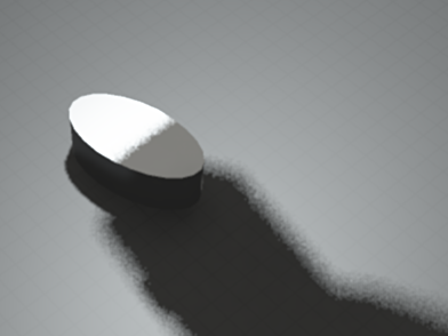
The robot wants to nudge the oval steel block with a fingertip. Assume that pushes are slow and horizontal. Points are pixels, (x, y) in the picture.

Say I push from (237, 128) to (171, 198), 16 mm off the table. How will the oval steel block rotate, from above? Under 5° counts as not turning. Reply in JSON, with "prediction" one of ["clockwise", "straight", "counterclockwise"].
{"prediction": "clockwise"}
